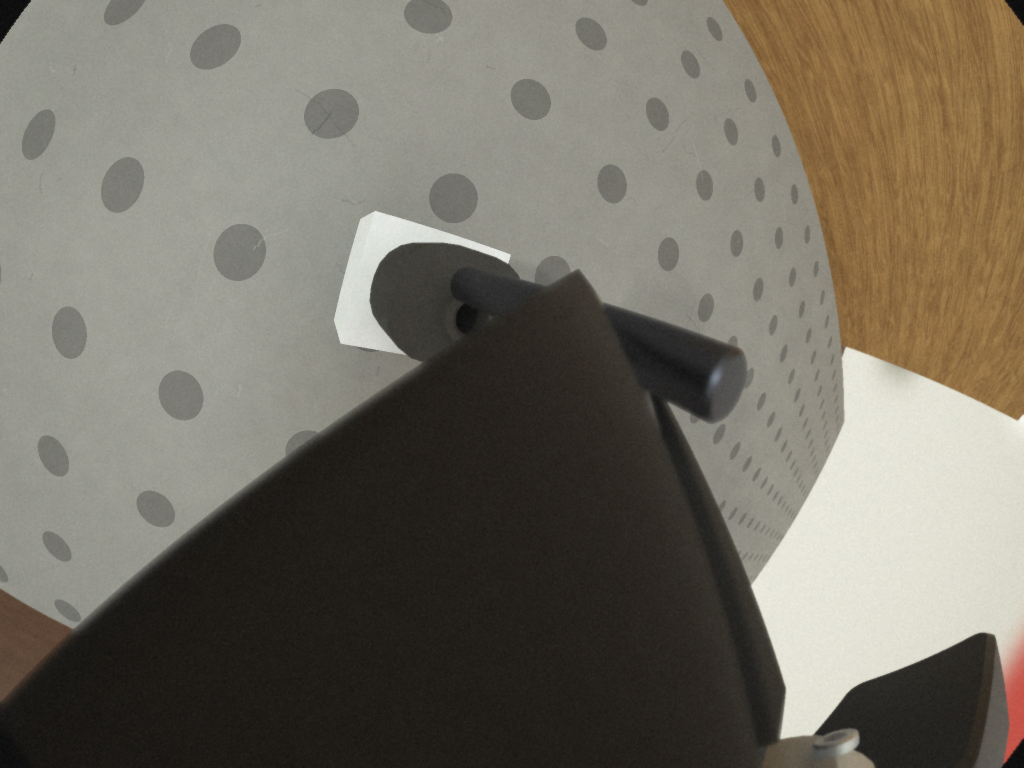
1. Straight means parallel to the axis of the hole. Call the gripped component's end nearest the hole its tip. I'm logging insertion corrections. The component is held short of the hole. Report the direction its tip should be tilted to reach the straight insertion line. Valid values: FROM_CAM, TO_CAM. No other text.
FROM_CAM
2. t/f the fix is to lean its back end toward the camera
true
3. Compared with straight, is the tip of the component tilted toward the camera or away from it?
The tip is tilted 2° toward the camera.
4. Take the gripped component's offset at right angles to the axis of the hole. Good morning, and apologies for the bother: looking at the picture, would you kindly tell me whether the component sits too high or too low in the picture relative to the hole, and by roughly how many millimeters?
Too high, by 6.1 mm
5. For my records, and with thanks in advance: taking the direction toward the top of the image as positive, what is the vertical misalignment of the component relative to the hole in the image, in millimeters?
+6.1 mm
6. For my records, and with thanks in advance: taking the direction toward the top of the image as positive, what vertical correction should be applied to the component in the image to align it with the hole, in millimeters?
-6.1 mm
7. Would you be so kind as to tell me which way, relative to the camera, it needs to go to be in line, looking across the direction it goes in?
Away from the camera
